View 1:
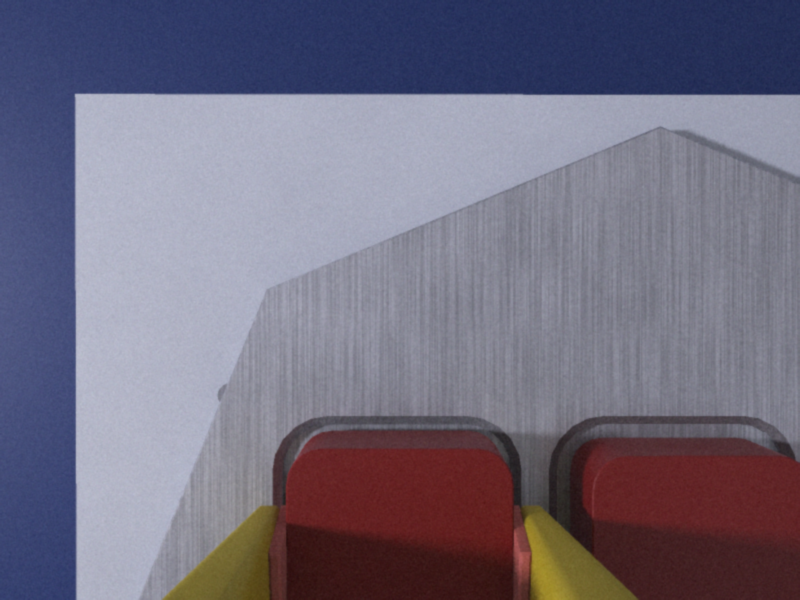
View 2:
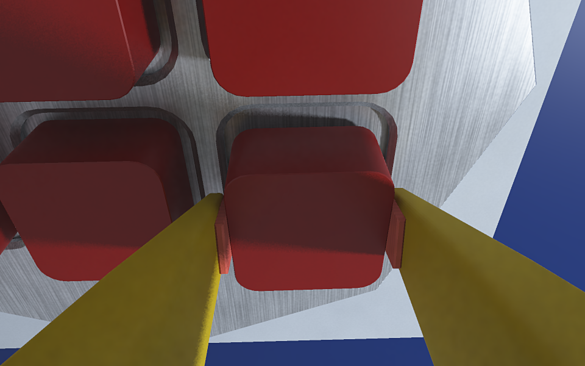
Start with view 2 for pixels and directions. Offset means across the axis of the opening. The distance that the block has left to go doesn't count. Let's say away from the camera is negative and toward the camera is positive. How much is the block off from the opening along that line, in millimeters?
-2 mm

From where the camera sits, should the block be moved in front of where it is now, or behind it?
in front

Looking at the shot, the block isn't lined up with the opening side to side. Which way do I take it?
Right
